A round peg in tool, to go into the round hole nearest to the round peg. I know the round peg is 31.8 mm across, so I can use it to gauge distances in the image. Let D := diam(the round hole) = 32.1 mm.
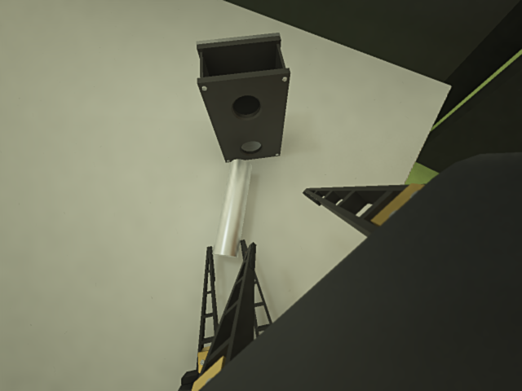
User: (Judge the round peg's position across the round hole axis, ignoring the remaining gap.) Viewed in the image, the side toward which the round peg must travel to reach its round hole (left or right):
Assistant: Right
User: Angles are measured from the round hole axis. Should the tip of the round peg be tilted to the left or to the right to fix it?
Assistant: The tip should be tilted to the left.
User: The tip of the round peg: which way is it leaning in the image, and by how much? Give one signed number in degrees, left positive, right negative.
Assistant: -14.4°
